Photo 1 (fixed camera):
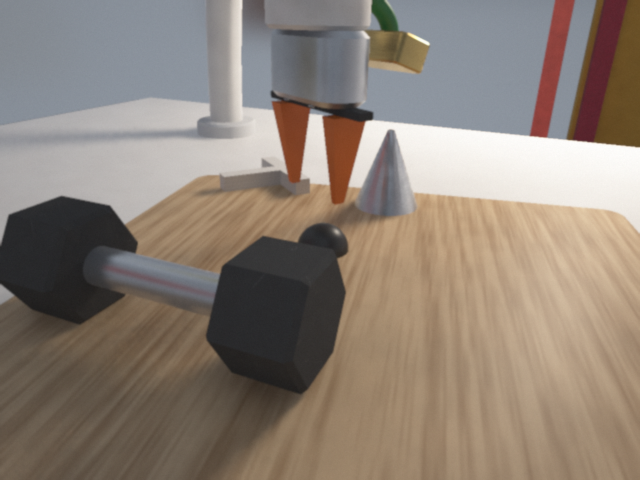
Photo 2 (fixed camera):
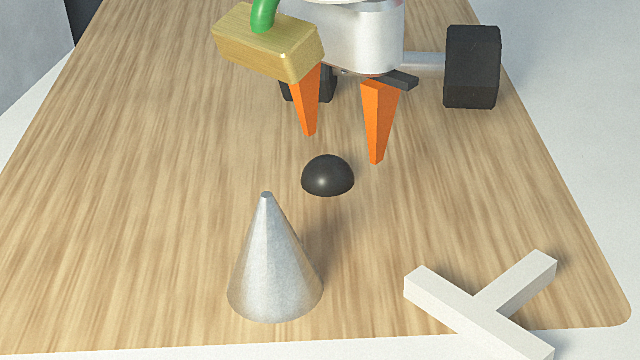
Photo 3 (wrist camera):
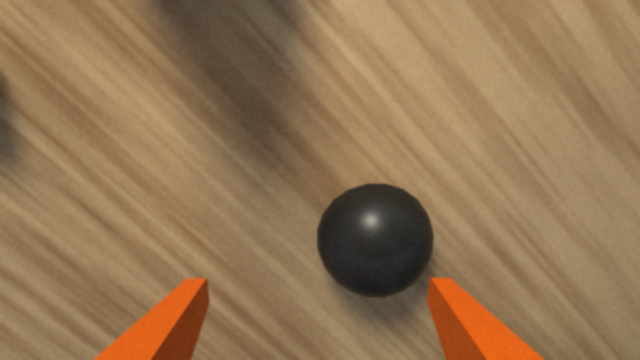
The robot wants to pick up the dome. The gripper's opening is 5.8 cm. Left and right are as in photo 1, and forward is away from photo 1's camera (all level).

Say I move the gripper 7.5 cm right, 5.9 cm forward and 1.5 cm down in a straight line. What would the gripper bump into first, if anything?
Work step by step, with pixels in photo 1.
Path of the gripper's tip: (315, 192) to (395, 188)
Height above the table: 4.1 cm to 2.6 cm
After 8.5 cm, a finger hits the solid steel cone at (370, 179).
Answer: The solid steel cone
